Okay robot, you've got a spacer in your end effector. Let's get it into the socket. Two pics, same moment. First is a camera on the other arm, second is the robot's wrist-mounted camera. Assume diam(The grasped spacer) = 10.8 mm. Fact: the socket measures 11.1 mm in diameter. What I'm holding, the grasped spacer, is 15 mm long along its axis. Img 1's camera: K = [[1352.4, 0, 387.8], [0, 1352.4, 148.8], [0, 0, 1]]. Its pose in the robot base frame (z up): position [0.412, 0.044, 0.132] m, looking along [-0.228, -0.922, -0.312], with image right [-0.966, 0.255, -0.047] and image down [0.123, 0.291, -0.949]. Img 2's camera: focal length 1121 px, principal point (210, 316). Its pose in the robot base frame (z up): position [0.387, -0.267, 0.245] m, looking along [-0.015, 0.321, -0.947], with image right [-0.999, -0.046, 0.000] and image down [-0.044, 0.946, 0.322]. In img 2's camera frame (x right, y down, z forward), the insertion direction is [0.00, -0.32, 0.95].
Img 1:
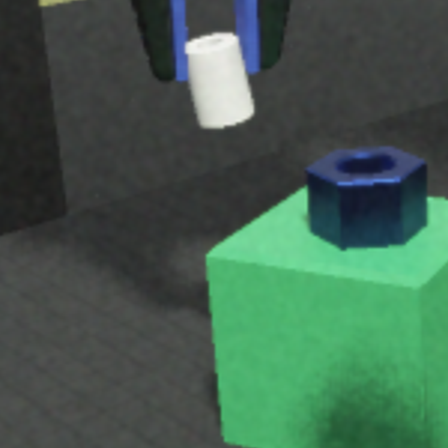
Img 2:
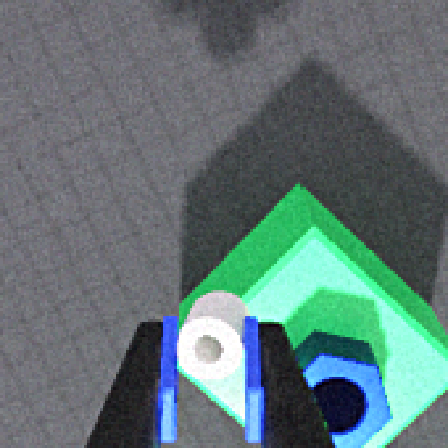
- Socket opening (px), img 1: (365, 163)
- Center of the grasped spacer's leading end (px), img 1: (226, 116)
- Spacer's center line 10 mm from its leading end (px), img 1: (214, 67)
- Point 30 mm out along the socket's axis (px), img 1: (356, 3)
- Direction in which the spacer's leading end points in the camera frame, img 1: [0.18, 0.92, 0.34]
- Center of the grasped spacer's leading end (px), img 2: (220, 320)
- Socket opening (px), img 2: (335, 406)
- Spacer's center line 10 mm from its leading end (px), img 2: (212, 339)
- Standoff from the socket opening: 6.6 mm
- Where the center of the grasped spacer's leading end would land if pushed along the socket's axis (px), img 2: (220, 308)
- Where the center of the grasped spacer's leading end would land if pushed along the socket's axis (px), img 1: (229, 149)
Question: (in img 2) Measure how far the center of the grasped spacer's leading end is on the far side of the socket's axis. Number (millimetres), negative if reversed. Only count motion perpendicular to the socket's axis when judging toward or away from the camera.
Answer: -22.6
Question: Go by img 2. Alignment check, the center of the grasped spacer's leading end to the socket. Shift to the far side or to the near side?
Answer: Far side
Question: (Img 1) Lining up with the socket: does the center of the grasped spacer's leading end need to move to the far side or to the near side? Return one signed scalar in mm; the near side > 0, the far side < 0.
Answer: 14.2
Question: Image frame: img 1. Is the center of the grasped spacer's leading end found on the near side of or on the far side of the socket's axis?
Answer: Far side
